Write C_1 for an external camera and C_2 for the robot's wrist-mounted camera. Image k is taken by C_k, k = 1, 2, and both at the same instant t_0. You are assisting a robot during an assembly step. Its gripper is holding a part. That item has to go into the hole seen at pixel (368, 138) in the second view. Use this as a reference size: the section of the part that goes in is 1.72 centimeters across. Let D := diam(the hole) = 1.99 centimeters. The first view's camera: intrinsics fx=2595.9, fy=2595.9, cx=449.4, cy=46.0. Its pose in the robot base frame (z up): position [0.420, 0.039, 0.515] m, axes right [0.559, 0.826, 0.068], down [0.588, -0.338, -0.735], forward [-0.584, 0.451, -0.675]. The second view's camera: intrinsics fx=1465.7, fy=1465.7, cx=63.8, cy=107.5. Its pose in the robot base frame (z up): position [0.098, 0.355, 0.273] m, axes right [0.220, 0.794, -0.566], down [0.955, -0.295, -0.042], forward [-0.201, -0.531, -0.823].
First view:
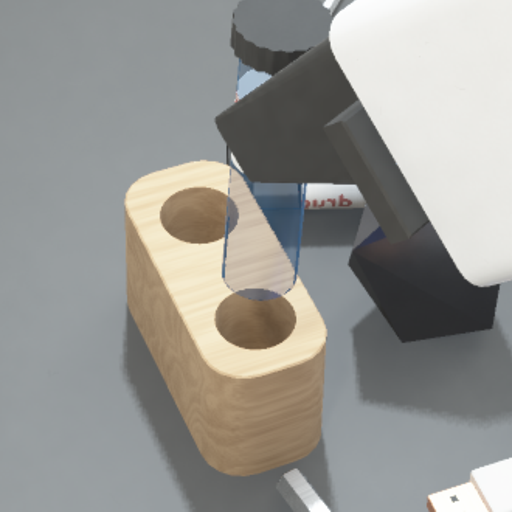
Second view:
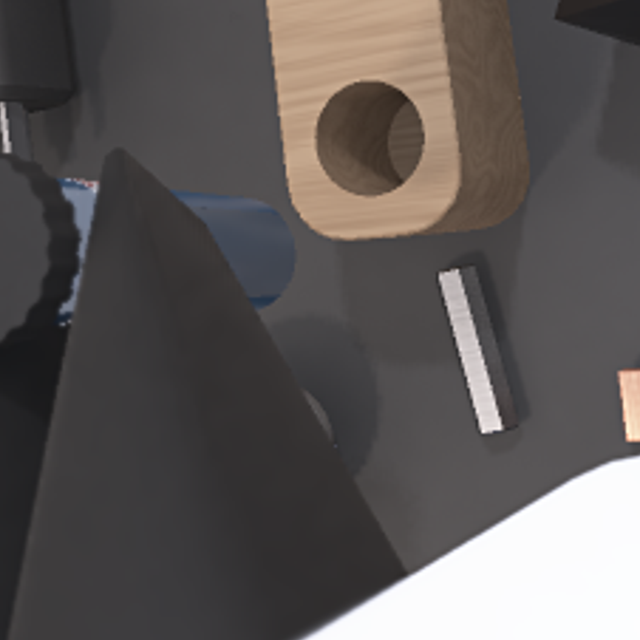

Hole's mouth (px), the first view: [255, 318]
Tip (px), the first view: [259, 276]
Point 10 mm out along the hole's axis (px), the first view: [256, 291]
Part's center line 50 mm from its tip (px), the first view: [274, 109]
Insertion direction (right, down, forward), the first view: [-0.07, 0.73, 0.67]
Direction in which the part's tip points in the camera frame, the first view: [-0.11, 0.78, 0.62]
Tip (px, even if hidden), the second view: [244, 254]
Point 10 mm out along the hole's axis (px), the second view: [344, 136]
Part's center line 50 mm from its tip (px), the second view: [79, 251]
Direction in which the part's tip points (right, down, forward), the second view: [0.51, 0.09, 0.86]
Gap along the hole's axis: 36.2 mm
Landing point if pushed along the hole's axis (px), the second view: [342, 246]
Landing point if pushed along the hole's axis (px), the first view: [256, 379]
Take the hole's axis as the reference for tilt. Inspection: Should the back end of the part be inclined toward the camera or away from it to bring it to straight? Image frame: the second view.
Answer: The back end should be inclined 4° away from the camera.
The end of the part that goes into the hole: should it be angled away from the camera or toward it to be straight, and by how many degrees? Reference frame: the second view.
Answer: Toward the camera, 4°
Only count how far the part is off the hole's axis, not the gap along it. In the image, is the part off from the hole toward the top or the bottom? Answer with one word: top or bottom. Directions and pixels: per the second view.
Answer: bottom
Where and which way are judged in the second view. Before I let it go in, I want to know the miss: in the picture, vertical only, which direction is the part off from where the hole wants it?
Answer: Down
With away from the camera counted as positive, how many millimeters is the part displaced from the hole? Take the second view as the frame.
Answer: 5.2 mm
